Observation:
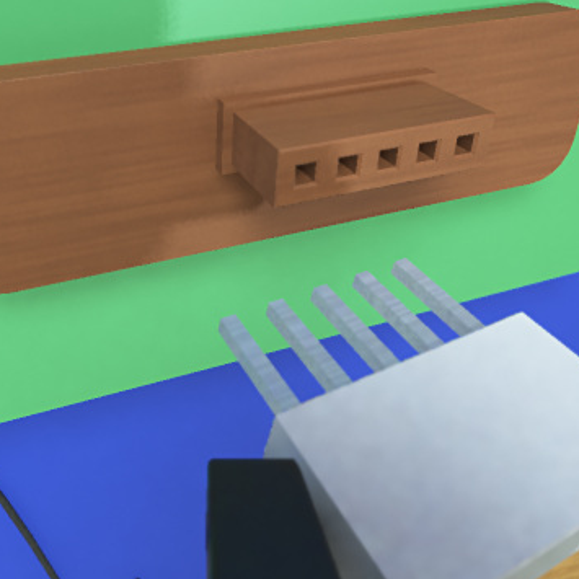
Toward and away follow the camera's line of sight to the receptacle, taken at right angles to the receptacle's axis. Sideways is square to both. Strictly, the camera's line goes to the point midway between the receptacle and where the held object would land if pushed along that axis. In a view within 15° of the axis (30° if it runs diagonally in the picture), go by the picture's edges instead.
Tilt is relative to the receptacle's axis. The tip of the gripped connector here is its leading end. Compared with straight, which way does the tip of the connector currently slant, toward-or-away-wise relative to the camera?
Toward the camera
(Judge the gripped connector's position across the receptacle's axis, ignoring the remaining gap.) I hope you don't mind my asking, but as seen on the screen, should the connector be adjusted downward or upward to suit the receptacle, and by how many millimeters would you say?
Upward, 23.2 mm
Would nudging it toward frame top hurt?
No
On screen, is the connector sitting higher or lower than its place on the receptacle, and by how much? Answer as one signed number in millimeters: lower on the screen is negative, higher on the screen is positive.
-23.2 mm
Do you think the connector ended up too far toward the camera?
Yes
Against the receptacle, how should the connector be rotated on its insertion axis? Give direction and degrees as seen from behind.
Anticlockwise 3°
